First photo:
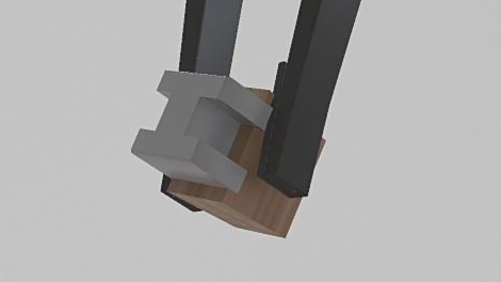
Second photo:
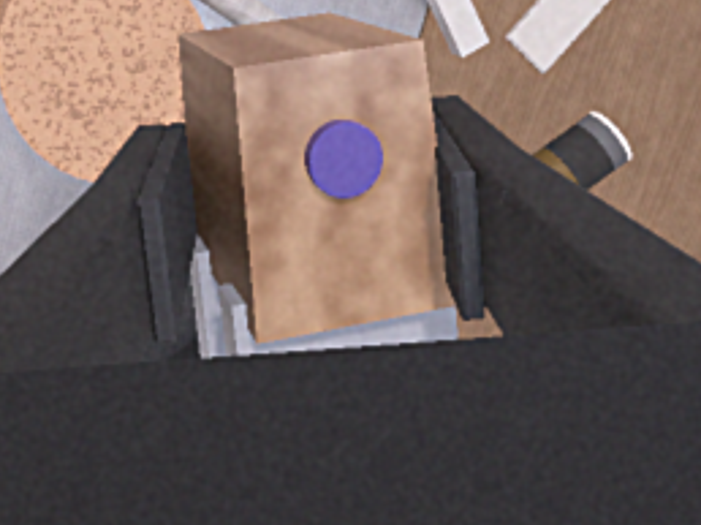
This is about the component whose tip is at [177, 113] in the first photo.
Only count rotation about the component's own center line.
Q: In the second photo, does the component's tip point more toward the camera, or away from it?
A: away
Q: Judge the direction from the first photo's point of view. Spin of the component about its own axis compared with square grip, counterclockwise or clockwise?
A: clockwise
